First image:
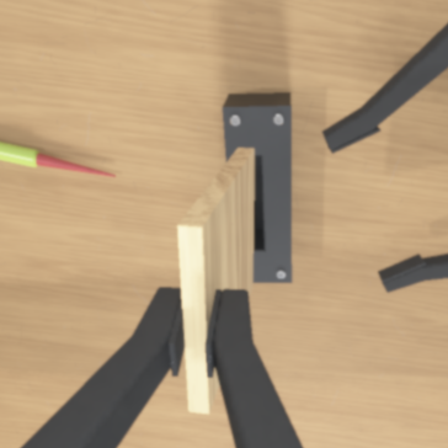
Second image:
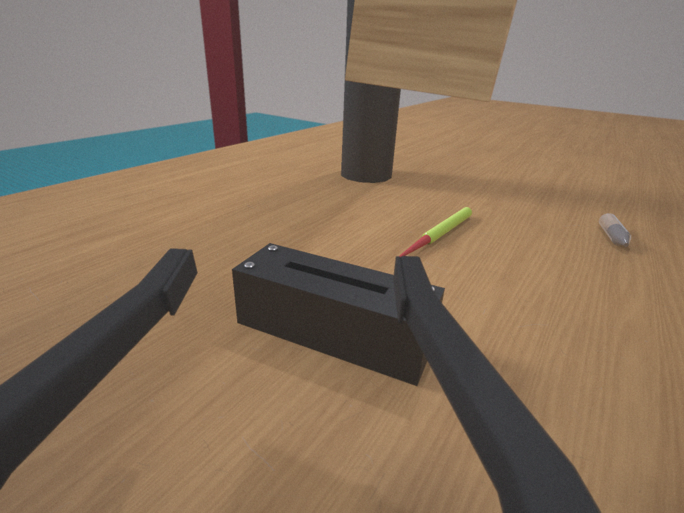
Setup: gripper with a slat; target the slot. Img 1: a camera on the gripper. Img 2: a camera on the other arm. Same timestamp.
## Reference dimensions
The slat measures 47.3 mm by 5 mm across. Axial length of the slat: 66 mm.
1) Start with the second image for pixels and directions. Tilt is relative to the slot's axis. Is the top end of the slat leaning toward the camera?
No
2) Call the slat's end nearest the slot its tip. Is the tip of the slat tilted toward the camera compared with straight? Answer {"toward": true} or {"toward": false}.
{"toward": true}
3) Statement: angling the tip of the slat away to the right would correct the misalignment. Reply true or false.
true
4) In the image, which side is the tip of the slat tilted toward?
Left
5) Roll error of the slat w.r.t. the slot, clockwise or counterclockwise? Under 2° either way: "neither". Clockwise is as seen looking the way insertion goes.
clockwise
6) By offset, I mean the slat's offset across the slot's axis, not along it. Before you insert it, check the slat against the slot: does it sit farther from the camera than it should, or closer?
Closer
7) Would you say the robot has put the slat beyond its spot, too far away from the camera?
No
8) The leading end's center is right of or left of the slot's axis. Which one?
right
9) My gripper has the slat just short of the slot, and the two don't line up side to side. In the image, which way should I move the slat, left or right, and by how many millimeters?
Left, 23.9 mm
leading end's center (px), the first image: [246, 221]
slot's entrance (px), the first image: [257, 205]
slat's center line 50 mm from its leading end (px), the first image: [211, 294]
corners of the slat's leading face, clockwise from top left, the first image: [238, 147], [254, 148], [252, 286], [238, 285]
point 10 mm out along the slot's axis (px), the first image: [256, 214]
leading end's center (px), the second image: [413, 90]
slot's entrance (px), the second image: [334, 276]
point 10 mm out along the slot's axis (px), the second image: [335, 256]
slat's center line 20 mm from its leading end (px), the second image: [427, 19]
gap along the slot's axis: 77.3 mm
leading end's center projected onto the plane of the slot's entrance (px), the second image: [390, 292]
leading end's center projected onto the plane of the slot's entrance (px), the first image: [257, 151]
